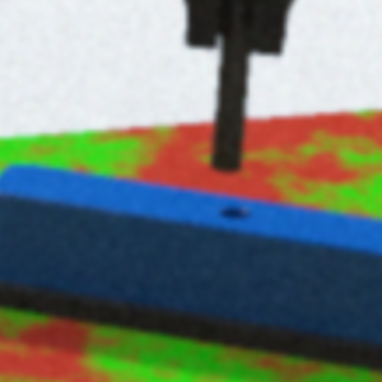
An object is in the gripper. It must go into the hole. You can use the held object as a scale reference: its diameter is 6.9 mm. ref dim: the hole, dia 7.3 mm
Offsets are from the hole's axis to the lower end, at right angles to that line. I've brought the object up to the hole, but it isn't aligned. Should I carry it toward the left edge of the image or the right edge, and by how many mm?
The right edge, 3 mm

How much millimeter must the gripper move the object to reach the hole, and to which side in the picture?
3 mm to the right

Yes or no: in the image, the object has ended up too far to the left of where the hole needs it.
Yes

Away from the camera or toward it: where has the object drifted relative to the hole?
Toward it

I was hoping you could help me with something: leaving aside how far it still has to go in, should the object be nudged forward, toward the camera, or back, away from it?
back

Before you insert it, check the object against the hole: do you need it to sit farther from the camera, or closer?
Farther
